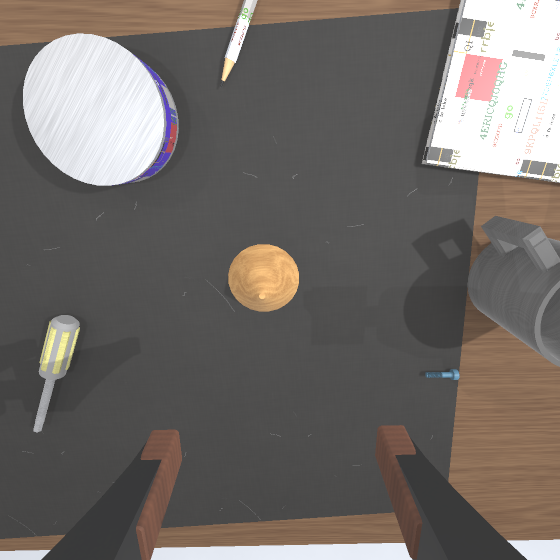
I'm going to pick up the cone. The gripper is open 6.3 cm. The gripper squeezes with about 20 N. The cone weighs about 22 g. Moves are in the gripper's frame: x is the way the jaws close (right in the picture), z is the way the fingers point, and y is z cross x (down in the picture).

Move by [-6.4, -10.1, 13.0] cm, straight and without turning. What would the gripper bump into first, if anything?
Nothing
